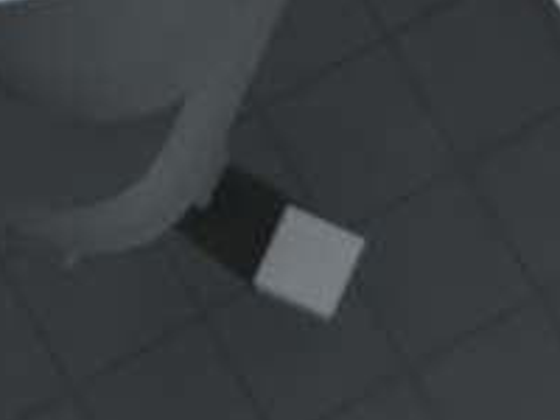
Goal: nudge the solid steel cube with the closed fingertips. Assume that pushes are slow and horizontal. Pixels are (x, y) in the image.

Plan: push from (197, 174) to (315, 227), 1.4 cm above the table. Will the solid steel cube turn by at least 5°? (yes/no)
yes
